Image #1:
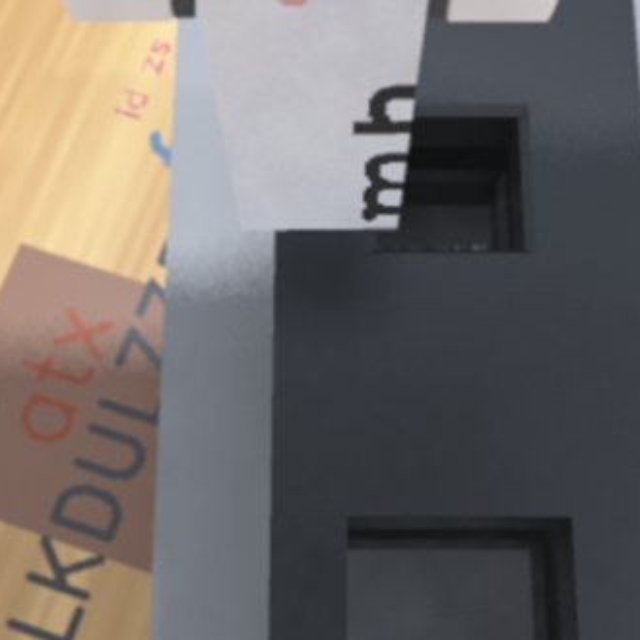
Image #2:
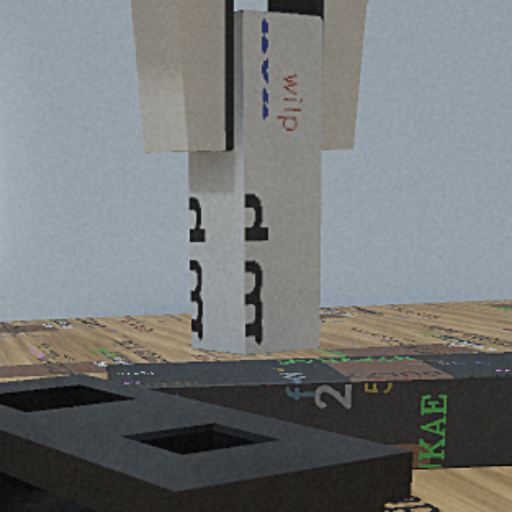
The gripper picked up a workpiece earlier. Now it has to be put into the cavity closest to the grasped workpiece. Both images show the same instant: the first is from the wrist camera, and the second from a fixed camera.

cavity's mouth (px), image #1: (449, 177)
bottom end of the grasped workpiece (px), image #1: (318, 159)
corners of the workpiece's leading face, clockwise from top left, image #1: (243, 91), (393, 89), (396, 228), (241, 230)
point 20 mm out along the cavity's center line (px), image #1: (474, 71)
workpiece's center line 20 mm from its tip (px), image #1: (315, 38)
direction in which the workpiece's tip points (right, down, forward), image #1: [0.02, 0.21, 0.98]
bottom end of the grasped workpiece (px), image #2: (255, 348)
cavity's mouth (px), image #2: (199, 438)
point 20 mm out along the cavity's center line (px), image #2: (197, 315)
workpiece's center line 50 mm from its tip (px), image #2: (253, 34)
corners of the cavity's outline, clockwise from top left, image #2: (128, 436), (213, 424), (272, 439), (184, 453)
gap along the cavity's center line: 12.9 mm
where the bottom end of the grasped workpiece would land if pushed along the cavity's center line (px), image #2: (254, 422)
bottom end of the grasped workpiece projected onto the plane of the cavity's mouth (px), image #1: (319, 218)

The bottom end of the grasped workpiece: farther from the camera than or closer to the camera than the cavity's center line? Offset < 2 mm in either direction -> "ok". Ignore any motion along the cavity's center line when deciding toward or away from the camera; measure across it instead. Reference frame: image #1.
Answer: closer

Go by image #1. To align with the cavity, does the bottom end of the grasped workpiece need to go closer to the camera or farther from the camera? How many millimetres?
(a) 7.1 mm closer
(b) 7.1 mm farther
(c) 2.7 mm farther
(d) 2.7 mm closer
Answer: b

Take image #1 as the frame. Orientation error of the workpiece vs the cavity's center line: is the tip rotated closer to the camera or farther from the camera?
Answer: farther

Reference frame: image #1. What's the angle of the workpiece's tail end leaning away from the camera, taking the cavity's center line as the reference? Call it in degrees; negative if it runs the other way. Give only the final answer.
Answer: -2

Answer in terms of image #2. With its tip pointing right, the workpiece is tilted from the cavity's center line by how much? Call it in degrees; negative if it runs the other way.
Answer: 0
